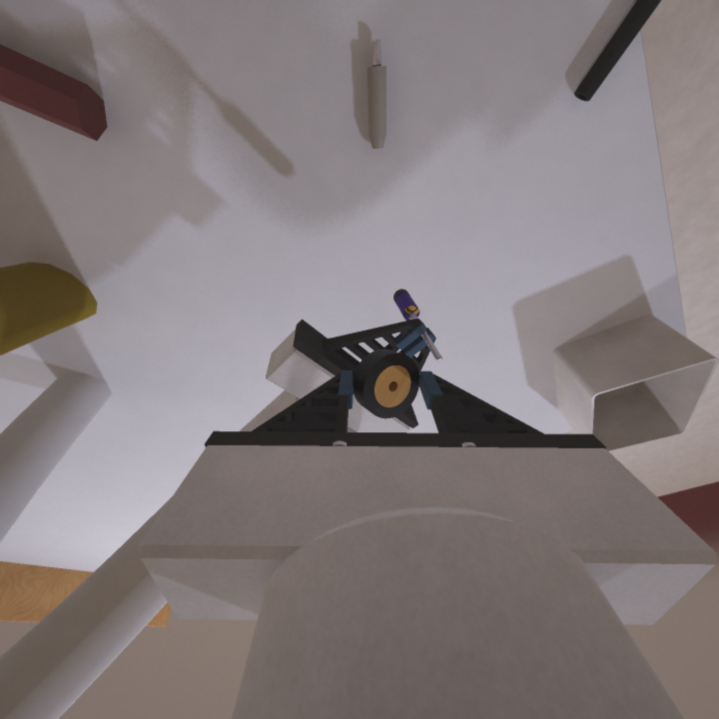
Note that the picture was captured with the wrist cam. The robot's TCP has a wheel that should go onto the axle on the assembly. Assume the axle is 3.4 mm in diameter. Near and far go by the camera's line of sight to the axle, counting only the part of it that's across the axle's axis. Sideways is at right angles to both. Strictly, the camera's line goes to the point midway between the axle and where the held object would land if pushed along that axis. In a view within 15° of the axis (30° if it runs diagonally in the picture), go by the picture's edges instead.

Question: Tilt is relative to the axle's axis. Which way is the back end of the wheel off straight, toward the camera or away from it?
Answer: Toward the camera, by 10°.

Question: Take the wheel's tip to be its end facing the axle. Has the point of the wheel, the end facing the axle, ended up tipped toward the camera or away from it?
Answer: Away from it

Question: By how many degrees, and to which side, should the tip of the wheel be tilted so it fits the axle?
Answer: 28° to the right

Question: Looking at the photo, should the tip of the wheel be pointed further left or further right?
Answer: It should be pointed further right.

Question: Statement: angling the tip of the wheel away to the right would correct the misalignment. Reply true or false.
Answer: true

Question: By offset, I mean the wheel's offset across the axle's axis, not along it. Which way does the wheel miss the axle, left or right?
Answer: left

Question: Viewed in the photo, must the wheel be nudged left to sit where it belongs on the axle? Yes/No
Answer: No

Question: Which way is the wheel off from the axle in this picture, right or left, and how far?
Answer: Left, 30.0 mm
